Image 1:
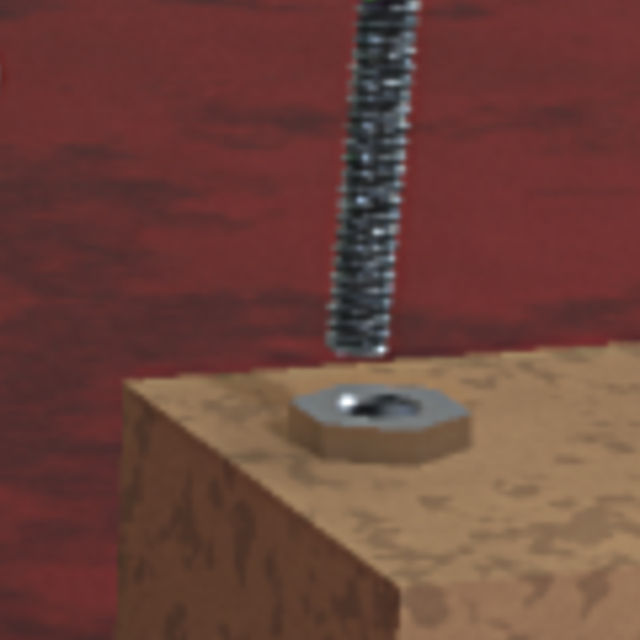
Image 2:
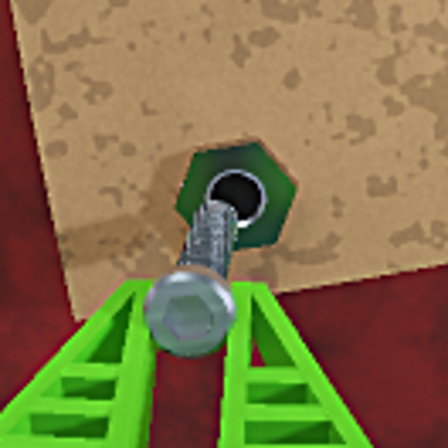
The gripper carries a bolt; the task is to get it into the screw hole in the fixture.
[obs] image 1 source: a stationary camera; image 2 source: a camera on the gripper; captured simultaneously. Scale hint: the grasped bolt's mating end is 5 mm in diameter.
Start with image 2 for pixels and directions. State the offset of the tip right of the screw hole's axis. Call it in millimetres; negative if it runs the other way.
-1.6

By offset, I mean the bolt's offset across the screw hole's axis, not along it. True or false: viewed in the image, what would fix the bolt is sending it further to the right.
True
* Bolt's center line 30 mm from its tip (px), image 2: (195, 292)
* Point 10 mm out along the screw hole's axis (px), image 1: (385, 278)
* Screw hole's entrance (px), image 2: (235, 198)
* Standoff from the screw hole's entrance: 4.0 mm

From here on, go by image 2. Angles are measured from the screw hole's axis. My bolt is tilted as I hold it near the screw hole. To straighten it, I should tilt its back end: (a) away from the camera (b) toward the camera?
a

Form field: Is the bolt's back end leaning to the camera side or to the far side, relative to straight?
The back end leans 3° to the camera side.
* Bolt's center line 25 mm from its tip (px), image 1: (385, 30)
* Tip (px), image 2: (216, 221)
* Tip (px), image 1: (356, 349)
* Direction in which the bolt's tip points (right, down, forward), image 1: [-0.09, 0.99, 0.10]
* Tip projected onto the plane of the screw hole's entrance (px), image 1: (354, 399)
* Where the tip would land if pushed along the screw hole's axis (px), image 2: (218, 212)
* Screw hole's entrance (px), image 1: (380, 406)
